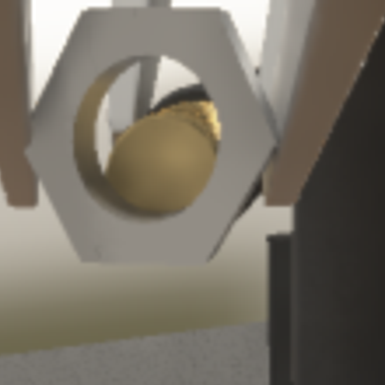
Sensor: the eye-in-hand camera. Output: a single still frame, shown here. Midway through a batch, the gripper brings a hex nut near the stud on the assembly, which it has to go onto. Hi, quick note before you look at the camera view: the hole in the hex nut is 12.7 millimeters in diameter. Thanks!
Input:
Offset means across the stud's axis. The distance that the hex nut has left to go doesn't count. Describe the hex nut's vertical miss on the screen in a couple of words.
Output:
Too far up
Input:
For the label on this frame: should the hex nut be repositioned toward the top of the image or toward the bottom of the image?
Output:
Bottom
